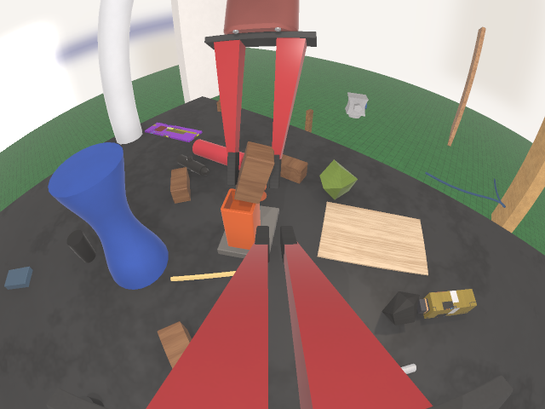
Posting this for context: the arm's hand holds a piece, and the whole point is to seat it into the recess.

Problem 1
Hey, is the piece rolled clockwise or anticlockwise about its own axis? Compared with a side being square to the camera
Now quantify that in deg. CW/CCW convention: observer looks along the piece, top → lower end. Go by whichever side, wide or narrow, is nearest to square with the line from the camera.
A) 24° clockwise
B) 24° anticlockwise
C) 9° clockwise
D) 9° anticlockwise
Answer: D

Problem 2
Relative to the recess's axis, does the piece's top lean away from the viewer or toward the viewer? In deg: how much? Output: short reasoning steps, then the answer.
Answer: Lower end at (247, 193)
30 mm back along its center line: (255, 167)
If it were straight, that would be at (244, 165)
The difference has a component of 1.8 px toward the viewer
At about 0.73 px/mm, that's 1.8 / 0.73 = 2.5 mm
Its top leans asin(2.5 / 30) = 5° that way, so its lower end points away from the viewer
Answer: 5° toward

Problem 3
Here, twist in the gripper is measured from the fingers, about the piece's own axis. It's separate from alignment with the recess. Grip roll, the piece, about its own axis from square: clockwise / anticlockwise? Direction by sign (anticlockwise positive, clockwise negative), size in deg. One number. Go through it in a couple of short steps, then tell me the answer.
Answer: Across its lower end, its midline runs from (236, 191) to (258, 195)
Square in the fingers, that would run from (236, 189) to (257, 197)
So it's rolled about 12° anticlockwise
Answer: 12

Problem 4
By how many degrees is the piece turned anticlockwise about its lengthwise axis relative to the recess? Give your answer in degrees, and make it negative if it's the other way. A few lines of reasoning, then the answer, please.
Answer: Across its lower end, its midline runs from (236, 191) to (258, 195)
Matched to the recess, that would run from (236, 189) to (257, 197)
So it's rolled about 11° anticlockwise
Answer: 11

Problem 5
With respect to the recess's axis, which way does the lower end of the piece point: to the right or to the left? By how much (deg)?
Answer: 16° left

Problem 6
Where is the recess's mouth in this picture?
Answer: (240, 200)

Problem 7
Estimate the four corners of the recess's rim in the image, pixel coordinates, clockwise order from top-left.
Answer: (231, 190), (256, 193), (250, 211), (223, 208)

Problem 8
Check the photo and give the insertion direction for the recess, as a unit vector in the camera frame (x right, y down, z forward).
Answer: [0.01, 0.73, 0.69]

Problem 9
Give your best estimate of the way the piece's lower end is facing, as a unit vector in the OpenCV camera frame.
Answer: [-0.28, 0.67, 0.69]

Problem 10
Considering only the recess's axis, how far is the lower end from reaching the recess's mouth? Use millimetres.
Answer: 5.0 mm

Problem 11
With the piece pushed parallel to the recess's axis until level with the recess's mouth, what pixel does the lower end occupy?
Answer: (247, 197)

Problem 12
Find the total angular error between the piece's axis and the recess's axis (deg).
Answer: 17

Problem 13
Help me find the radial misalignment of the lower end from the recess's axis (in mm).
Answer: 7.2
